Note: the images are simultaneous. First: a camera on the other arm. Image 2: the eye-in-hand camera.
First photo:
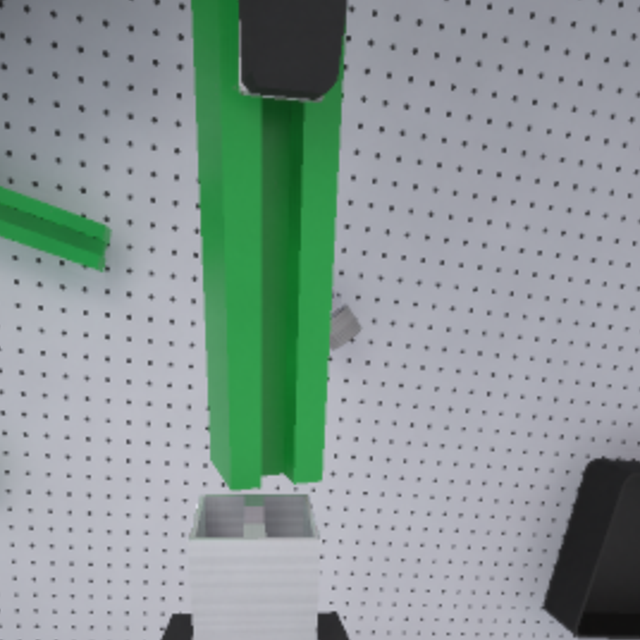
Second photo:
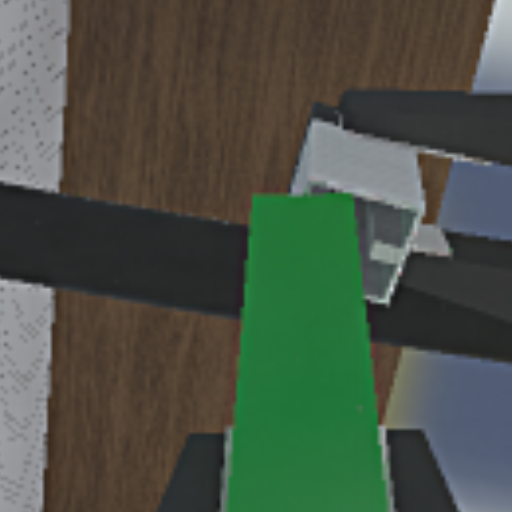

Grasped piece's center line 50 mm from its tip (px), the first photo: x=264, y=223
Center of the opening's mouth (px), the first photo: x=254, y=514
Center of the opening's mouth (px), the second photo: x=350, y=244
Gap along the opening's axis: 6.5 mm
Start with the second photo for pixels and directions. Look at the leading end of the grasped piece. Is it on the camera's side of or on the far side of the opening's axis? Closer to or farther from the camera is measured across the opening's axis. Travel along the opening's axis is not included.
Camera's side
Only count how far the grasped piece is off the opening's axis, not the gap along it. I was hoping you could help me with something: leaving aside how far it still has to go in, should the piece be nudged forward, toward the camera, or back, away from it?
back
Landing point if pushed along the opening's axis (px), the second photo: x=303, y=223
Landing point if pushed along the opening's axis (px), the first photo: x=263, y=496
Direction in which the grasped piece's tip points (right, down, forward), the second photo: [-0.02, -0.57, 0.82]
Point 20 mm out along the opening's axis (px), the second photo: x=351, y=292
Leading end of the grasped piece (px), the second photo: x=302, y=237
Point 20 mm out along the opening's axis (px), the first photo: x=254, y=423
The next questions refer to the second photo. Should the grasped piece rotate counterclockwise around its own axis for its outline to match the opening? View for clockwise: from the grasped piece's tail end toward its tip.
No
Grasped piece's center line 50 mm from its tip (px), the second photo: x=305, y=385
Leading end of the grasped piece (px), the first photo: x=264, y=470
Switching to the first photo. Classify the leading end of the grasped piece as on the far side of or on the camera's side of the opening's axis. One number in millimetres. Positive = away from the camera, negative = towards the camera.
11.3
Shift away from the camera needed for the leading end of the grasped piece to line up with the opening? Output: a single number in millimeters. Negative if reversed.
-11.3
